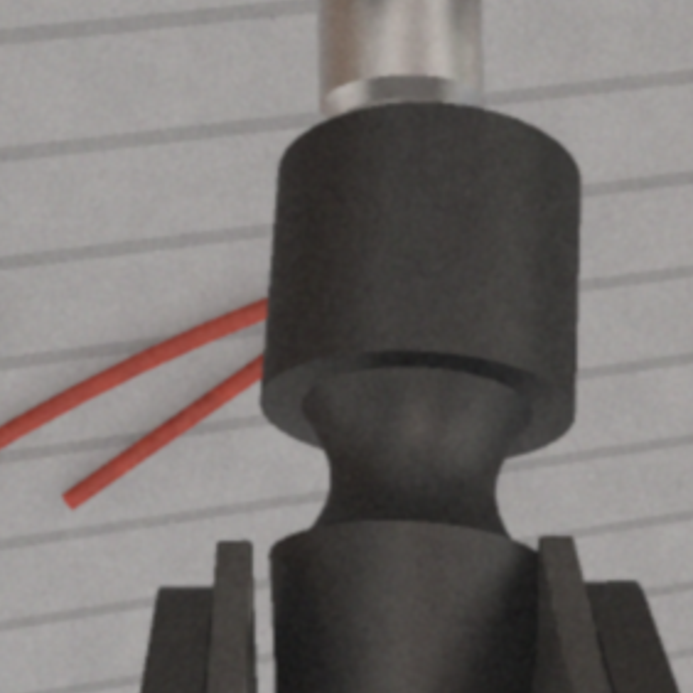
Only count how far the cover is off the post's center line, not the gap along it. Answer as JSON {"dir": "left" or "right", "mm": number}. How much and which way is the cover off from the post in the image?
{"dir": "right", "mm": 1.8}
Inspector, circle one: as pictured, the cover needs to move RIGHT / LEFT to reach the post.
Left
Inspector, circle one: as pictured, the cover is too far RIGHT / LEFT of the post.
Right
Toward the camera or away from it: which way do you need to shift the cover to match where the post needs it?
Away
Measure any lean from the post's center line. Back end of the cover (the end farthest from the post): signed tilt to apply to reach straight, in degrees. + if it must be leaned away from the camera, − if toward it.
9.2°
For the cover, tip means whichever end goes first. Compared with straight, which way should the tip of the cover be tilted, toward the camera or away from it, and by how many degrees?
Toward the camera, 9.2°
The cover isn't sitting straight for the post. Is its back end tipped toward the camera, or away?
Toward
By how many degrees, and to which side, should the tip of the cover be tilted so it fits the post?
3.9° to the left
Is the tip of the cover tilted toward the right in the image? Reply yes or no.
yes
